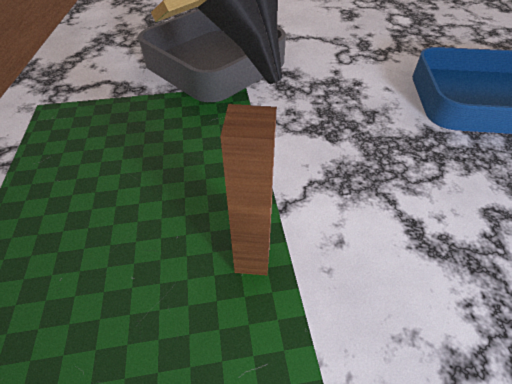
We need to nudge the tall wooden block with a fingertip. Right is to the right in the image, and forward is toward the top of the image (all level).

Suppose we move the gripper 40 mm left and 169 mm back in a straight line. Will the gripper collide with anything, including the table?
Yes
